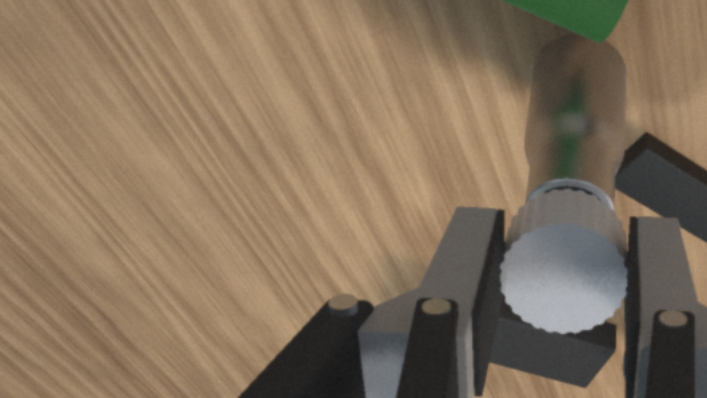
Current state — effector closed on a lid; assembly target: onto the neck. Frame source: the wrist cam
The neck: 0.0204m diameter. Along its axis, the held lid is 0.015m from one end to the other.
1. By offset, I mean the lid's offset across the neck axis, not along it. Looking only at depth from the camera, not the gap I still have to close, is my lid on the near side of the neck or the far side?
It's on the near side.
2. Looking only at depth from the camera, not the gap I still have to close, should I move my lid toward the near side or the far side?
Toward the far side.
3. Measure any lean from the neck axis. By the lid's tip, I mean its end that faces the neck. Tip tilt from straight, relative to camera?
19° away from the camera.
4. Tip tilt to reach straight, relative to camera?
19° toward the camera.
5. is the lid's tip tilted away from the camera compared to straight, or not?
yes
